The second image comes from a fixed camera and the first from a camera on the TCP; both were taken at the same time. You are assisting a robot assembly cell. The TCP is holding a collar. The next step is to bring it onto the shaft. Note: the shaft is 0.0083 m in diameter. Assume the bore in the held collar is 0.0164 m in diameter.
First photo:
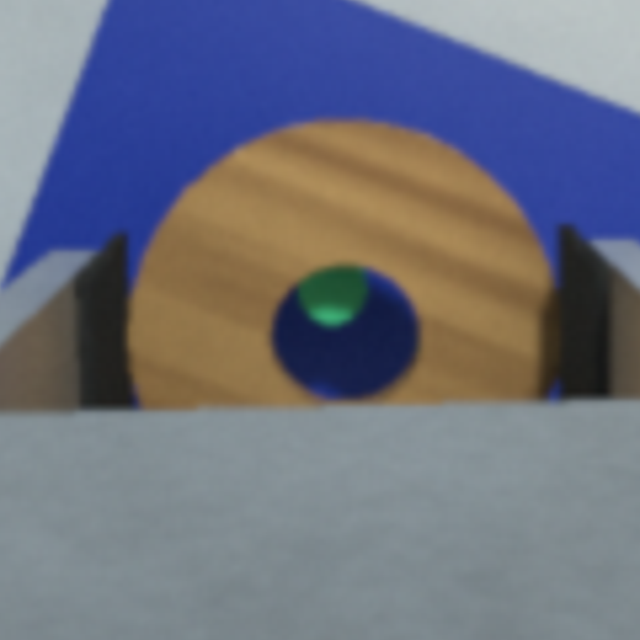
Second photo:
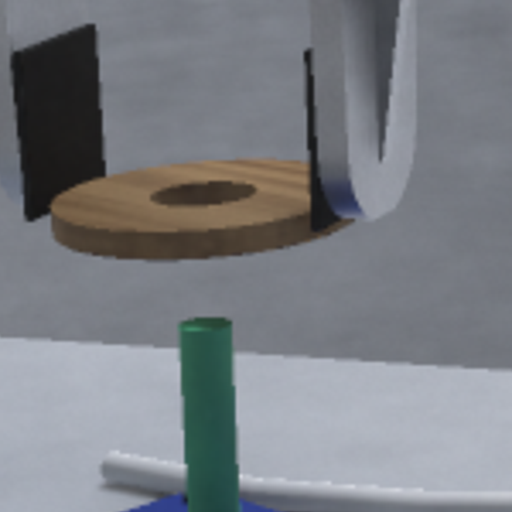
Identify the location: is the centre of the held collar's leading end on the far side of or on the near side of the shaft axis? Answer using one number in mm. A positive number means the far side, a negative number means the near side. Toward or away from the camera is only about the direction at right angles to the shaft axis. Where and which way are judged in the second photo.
-1.6
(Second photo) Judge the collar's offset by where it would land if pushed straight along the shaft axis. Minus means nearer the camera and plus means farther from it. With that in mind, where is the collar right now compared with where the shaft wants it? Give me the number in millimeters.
-1.6 mm
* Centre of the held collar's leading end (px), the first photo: [345, 329]
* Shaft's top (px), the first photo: [332, 288]
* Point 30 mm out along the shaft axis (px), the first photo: [333, 348]
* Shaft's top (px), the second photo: [204, 324]
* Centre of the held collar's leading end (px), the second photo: [204, 222]
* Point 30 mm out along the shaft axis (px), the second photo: [196, 134]
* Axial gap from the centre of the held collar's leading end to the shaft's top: 16.7 mm
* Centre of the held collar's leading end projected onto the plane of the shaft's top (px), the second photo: [209, 326]
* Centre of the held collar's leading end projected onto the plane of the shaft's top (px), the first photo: [343, 298]
